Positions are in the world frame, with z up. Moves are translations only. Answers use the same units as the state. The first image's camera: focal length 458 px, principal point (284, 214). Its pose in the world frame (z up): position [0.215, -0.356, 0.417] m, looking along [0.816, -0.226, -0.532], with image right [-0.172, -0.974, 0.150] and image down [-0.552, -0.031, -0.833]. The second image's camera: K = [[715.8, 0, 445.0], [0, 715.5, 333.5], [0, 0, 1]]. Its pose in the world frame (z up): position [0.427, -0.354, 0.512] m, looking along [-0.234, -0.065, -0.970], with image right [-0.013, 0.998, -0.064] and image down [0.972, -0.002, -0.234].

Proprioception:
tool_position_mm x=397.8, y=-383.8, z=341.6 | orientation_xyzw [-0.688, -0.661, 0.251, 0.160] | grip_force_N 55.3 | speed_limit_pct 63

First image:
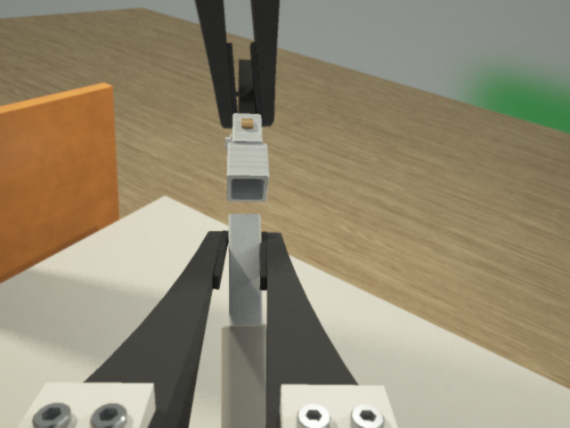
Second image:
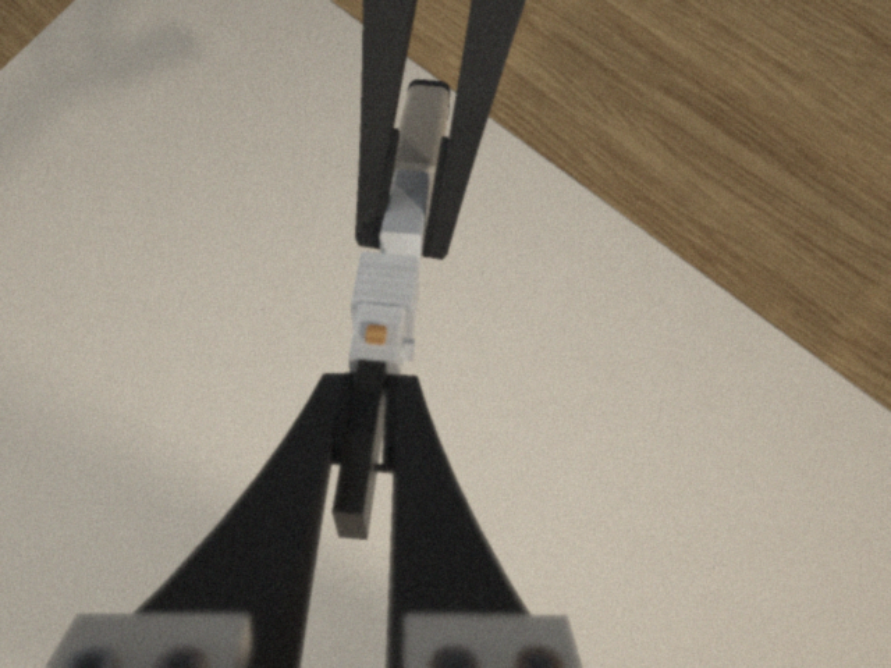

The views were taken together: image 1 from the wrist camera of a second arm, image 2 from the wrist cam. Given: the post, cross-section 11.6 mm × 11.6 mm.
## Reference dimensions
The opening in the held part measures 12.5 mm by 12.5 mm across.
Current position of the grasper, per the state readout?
x=397.8, y=-383.8, z=341.6
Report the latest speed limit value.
63%
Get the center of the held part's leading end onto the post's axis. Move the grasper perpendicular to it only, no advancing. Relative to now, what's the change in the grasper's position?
x=0.3, y=1.4, z=-0.4
